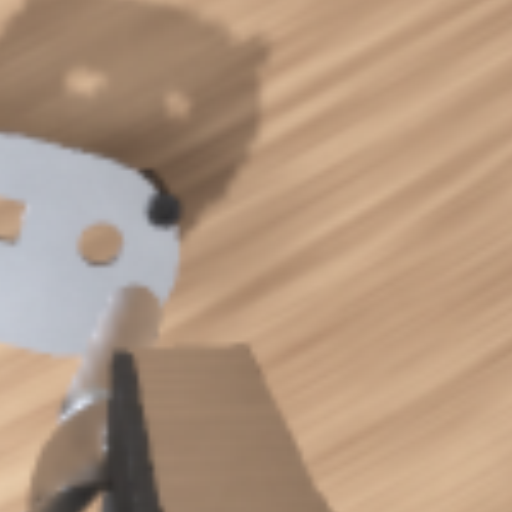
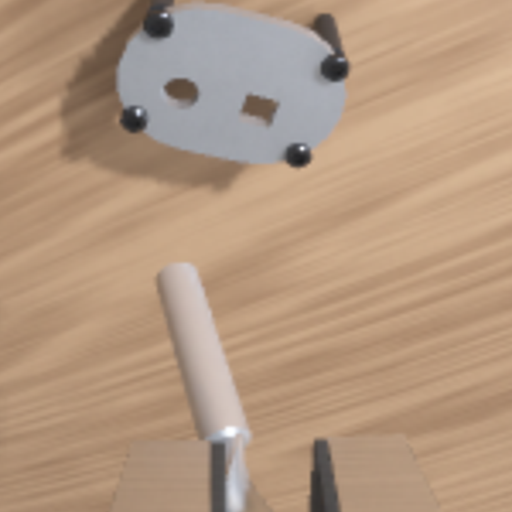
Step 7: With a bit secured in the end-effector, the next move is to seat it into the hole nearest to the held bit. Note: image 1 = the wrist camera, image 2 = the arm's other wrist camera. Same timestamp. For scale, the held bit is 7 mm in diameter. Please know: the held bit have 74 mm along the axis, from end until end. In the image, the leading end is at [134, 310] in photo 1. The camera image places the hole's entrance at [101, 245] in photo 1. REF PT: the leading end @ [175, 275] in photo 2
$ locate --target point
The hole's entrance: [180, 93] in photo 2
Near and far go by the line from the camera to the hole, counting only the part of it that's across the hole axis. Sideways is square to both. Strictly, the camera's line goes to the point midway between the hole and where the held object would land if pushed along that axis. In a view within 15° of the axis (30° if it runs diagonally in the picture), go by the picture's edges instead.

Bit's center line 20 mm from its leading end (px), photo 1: [112, 372]
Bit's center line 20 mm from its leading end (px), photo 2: [204, 371]
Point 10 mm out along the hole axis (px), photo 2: [178, 121]
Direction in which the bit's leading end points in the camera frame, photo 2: [-0.26, -0.67, 0.70]
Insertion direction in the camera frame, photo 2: [-0.02, -0.69, 0.73]
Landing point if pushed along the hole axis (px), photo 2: [184, 114]
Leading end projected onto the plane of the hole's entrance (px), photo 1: [97, 213]
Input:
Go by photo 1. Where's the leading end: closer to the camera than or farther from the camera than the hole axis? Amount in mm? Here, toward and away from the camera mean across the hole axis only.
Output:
5 mm closer
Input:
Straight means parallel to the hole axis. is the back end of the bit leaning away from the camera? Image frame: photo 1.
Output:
no
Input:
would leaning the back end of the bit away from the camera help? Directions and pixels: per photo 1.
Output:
yes
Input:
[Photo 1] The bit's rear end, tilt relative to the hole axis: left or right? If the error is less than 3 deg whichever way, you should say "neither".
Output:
Left
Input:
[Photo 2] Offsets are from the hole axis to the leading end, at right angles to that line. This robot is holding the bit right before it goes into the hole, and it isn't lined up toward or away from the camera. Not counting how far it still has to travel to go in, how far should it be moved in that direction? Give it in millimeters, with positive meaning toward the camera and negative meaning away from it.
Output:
+5 mm
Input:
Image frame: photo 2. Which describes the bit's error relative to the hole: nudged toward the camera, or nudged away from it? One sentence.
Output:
It's nudged away from the camera.
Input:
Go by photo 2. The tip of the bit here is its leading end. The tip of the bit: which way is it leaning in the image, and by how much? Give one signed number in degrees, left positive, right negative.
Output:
13.9°
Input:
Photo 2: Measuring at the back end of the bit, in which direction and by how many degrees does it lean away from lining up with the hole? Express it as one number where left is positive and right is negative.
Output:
-13.9°
